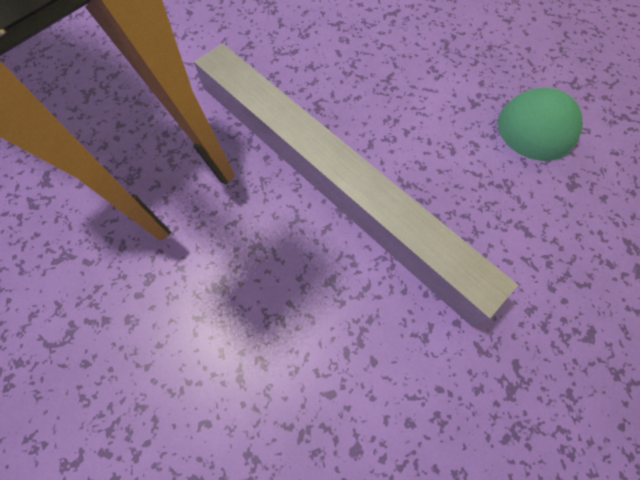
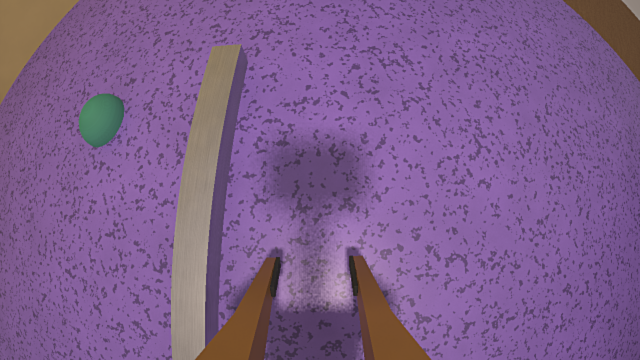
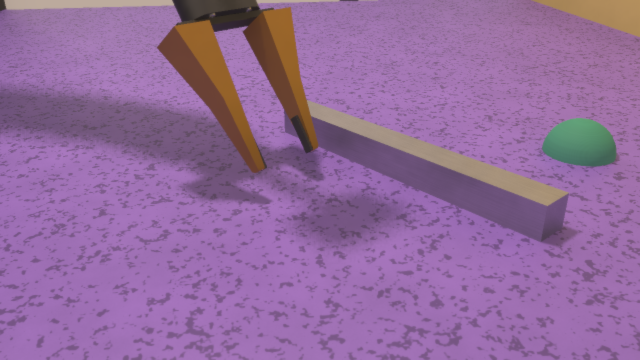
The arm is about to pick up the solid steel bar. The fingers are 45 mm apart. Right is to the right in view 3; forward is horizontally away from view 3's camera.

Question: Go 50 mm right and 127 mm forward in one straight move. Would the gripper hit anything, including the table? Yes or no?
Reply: Yes
